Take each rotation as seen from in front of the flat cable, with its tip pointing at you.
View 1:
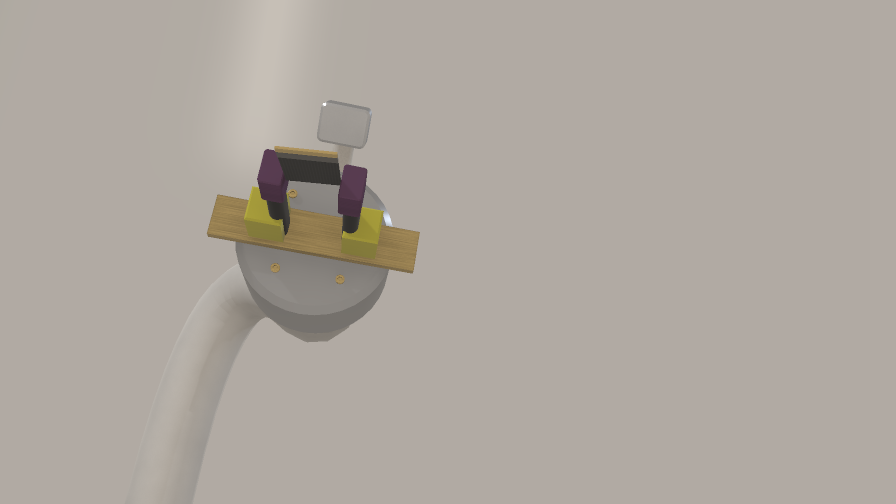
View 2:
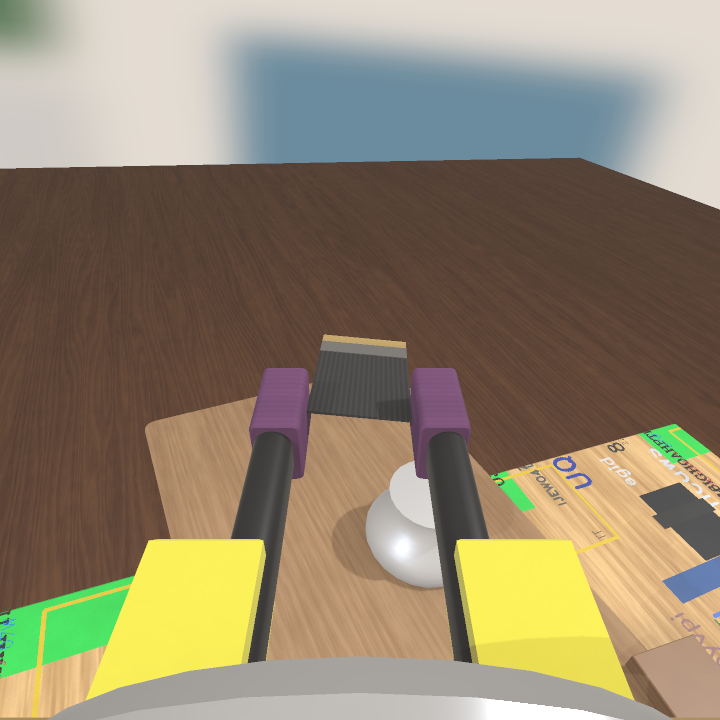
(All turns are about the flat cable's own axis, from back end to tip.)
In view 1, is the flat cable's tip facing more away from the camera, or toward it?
toward

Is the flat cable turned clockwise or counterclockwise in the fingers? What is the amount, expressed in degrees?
counterclockwise, 4.8°
